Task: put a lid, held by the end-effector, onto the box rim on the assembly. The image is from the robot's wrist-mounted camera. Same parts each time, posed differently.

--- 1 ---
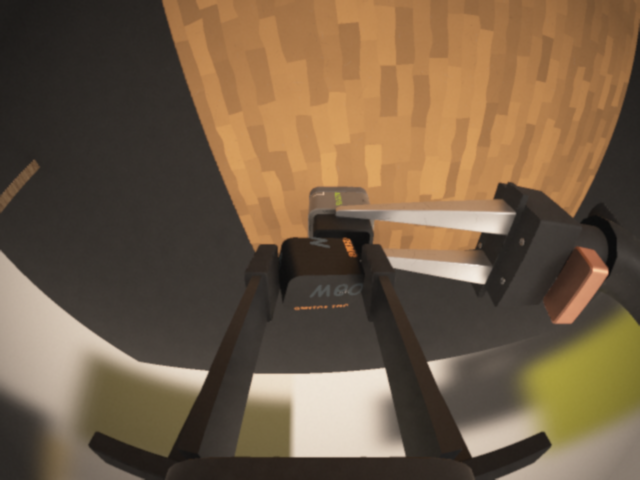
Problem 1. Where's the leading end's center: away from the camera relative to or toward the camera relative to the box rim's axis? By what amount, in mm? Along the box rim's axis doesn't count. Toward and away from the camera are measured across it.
toward, 1.3 mm

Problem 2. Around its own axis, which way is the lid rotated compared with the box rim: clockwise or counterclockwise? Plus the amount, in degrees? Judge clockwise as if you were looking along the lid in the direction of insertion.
clockwise, 13 degrees
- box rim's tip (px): (343, 246)
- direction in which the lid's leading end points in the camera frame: [-0.22, -0.69, 0.68]

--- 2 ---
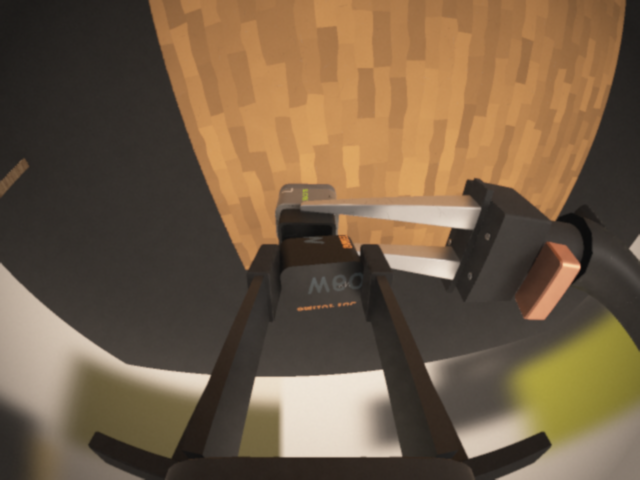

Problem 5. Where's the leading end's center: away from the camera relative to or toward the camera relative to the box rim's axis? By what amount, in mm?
away, 1.0 mm

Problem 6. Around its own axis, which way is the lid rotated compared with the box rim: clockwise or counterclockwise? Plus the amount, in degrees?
counterclockwise, 2 degrees
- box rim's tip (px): (306, 239)
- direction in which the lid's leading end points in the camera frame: [-0.14, -0.51, 0.85]

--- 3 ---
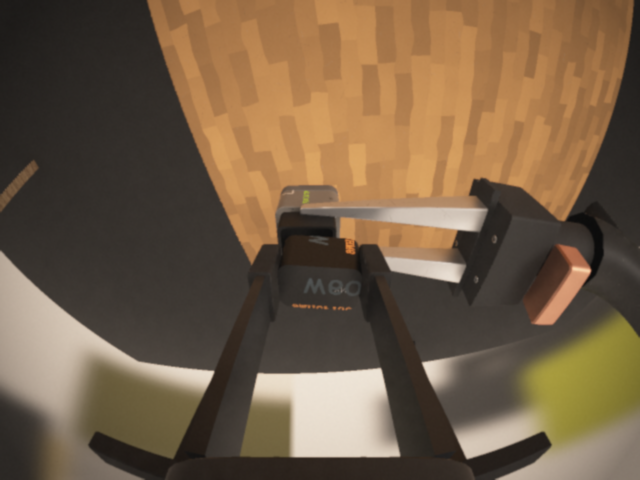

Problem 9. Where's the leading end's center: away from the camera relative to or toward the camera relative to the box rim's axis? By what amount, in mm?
away, 0.1 mm

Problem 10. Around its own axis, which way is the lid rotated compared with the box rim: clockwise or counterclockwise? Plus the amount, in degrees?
clockwise, 2 degrees
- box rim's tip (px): (306, 243)
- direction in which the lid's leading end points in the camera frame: [0.05, -0.56, 0.83]
